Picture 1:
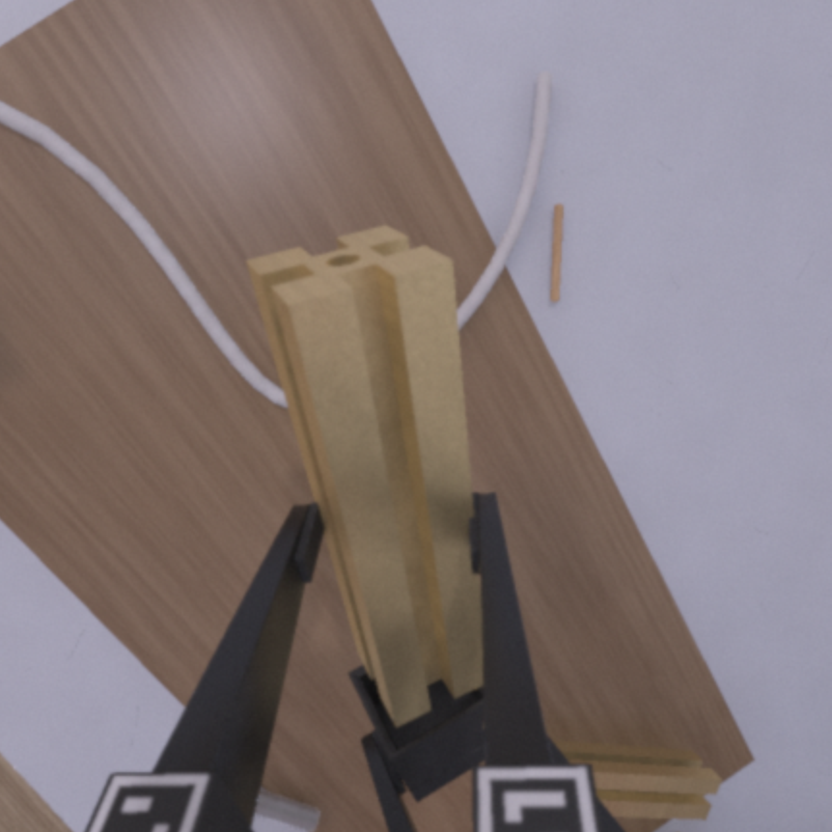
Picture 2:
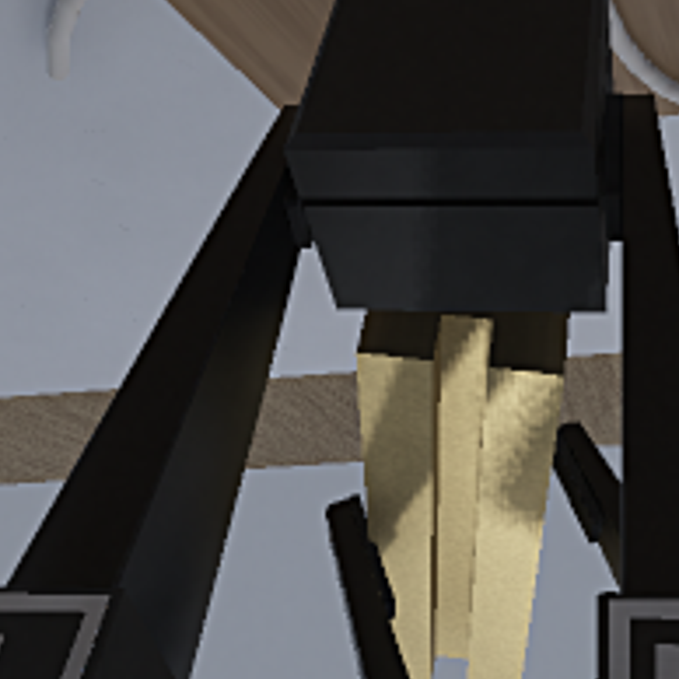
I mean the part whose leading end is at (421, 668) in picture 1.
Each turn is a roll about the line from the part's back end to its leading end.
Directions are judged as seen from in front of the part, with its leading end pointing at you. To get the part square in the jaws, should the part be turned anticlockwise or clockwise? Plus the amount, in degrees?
Anticlockwise, 28°
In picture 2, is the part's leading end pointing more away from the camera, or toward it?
Toward
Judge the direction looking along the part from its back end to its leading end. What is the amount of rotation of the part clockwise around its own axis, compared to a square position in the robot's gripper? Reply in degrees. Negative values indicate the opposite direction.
-28
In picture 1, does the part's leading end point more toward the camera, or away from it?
Away
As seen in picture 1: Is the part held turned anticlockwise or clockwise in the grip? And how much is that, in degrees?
Anticlockwise, 28°
